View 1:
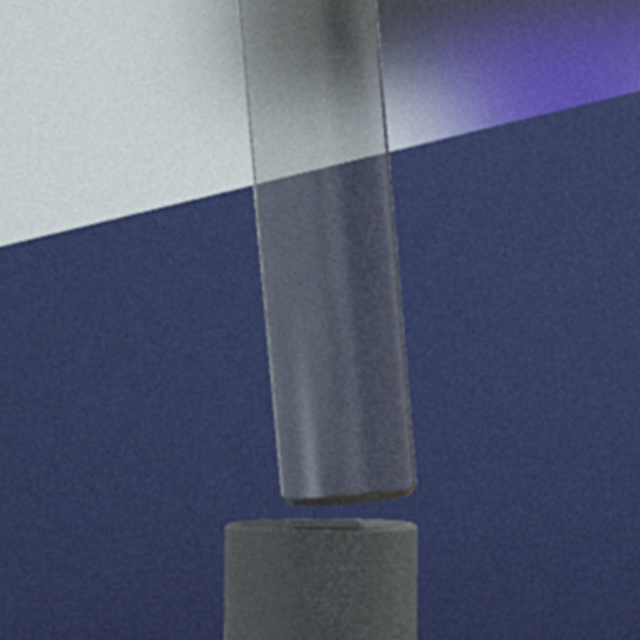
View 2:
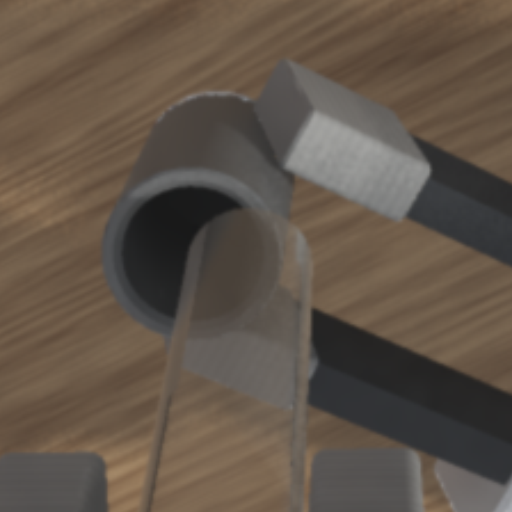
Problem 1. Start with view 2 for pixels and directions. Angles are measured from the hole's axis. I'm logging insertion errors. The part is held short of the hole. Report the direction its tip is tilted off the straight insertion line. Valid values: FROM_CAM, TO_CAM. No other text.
TO_CAM
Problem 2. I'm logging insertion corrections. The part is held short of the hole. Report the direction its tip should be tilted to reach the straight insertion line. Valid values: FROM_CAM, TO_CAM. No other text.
FROM_CAM
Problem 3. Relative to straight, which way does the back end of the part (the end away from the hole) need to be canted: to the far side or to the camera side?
Camera side
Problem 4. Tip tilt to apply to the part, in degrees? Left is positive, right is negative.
-2°
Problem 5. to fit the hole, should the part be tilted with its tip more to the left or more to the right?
right
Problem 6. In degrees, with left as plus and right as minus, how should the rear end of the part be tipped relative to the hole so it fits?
+2°
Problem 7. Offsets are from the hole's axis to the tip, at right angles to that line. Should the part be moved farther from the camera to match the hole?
Yes
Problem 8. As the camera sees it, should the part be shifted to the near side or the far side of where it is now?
the far side
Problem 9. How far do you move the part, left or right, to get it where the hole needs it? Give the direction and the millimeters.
7 mm left
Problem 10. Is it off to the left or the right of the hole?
right
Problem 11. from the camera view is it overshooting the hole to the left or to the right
to the right
